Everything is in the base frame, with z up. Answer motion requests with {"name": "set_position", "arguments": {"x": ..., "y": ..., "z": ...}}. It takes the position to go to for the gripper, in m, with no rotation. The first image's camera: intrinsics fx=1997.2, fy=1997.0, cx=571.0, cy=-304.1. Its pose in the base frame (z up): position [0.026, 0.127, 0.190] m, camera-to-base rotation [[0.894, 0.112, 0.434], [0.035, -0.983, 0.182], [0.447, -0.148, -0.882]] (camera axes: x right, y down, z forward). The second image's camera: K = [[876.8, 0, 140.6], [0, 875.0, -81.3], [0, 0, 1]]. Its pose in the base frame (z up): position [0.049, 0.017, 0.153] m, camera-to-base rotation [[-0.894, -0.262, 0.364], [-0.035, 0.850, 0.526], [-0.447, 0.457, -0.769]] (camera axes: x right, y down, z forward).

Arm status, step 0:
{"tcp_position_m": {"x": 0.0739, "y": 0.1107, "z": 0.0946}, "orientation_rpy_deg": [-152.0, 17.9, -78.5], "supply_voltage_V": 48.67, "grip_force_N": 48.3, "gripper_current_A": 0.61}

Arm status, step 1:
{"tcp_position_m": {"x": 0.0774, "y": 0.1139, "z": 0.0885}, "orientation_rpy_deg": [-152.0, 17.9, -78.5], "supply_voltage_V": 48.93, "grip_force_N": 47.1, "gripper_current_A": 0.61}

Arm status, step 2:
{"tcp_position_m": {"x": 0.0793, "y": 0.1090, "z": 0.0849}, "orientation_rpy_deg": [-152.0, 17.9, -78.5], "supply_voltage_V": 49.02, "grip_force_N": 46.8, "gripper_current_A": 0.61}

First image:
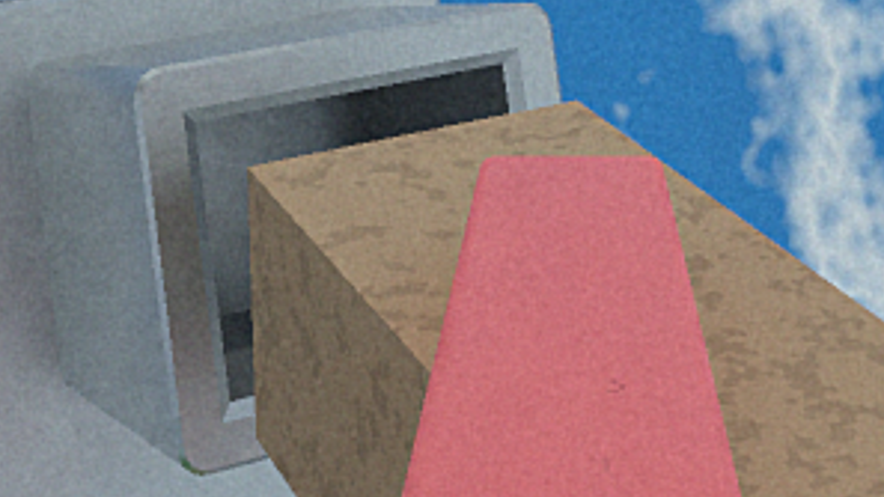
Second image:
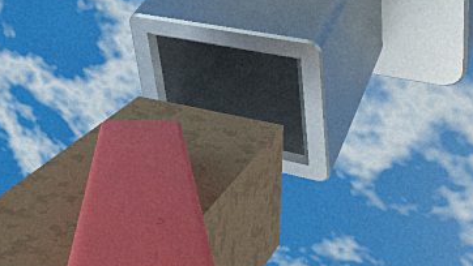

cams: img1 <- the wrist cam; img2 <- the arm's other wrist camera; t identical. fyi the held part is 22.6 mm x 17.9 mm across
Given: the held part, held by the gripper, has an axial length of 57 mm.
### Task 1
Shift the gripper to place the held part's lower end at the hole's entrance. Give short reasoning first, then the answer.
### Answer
Now at {"x": 0.0793, "y": 0.1090, "z": 0.0849}
Move by {"x": 0.0032, "y": 0.0007, "z": -0.0151}
x: 0.0793 + 0.0032 = 0.0825
y: 0.1090 + 0.0007 = 0.1097
z: 0.0849 - 0.0151 = 0.0698
Answer: {"name": "set_position", "arguments": {"x": 0.0825, "y": 0.1097, "z": 0.0698}}
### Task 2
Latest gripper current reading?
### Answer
0.61 A
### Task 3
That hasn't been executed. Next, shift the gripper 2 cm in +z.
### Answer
{"name": "set_position", "arguments": {"x": 0.0793, "y": 0.1090, "z": 0.1049}}
